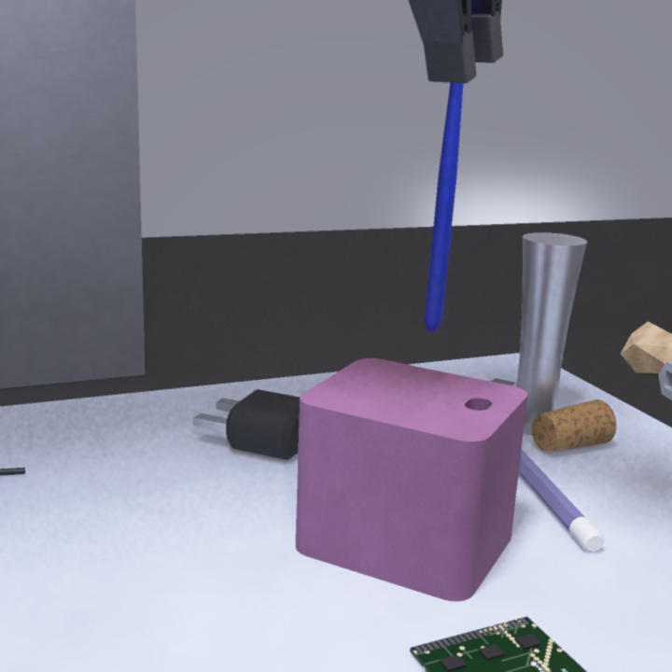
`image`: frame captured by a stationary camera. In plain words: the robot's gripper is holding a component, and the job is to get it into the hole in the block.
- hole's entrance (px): (478, 404)
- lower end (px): (432, 329)
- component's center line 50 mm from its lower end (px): (445, 192)
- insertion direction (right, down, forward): [-0.04, 0.95, 0.31]
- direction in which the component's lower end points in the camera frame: [-0.07, 0.97, 0.25]
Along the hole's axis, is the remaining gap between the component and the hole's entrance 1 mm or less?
no
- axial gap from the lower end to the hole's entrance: 23 mm
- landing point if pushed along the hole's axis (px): (427, 387)
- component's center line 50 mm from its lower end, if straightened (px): (442, 193)
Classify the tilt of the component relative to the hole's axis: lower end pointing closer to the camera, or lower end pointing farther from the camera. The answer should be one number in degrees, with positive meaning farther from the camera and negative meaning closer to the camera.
-4
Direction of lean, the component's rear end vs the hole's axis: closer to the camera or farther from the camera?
farther
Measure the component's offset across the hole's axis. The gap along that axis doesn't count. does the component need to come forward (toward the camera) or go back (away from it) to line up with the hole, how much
forward, 12 mm
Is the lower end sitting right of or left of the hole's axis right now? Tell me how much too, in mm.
left, 19 mm
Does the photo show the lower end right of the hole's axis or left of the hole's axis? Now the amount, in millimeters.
left, 19 mm
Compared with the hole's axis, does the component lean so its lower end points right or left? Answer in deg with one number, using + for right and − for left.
-1
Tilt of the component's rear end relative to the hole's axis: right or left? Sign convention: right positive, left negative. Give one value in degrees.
1
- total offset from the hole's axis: 23 mm
